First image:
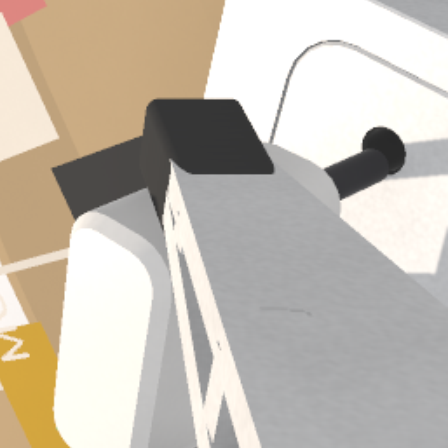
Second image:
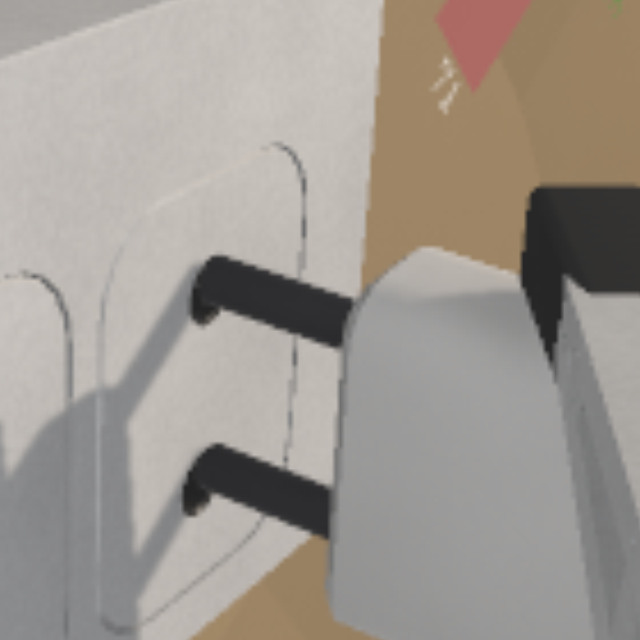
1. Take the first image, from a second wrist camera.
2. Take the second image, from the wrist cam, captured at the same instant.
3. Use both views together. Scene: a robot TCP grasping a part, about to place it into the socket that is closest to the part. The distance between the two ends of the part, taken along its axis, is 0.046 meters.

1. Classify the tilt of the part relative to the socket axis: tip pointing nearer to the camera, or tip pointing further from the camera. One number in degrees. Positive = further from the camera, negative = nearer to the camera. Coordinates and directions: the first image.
+2.3
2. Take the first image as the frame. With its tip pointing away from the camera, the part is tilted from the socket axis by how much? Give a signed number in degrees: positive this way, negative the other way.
+2.3
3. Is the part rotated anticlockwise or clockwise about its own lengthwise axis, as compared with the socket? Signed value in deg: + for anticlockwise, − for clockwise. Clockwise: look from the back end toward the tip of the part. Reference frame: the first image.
+5.2
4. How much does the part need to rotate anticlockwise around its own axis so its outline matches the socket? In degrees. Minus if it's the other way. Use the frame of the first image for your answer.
-5.2
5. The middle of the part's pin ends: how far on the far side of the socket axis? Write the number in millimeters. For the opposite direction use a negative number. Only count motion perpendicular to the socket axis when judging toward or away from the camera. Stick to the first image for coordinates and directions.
+1.3
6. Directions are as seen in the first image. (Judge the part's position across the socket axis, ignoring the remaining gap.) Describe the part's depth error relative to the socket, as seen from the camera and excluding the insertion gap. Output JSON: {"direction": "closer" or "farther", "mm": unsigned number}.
{"direction": "farther", "mm": 1.3}
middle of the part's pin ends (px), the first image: [359, 229]
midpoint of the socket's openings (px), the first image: [361, 212]
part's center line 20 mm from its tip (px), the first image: [256, 279]
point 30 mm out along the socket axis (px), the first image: [196, 291]
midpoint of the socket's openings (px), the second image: [205, 390]
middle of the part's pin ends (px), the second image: [207, 373]
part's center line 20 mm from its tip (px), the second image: [408, 449]
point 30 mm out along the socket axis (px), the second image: [517, 494]
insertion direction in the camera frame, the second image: [-0.83, -0.29, 0.48]
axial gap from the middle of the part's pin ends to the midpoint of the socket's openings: 0.5 mm
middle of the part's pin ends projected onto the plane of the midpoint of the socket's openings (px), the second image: [202, 372]
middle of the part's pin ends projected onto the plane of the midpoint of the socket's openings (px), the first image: [361, 227]
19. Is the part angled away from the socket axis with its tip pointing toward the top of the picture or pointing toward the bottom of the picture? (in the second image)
up
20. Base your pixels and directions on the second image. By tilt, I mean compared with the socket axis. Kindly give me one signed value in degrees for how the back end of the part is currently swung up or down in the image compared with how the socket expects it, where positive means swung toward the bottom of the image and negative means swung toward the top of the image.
+2.2°
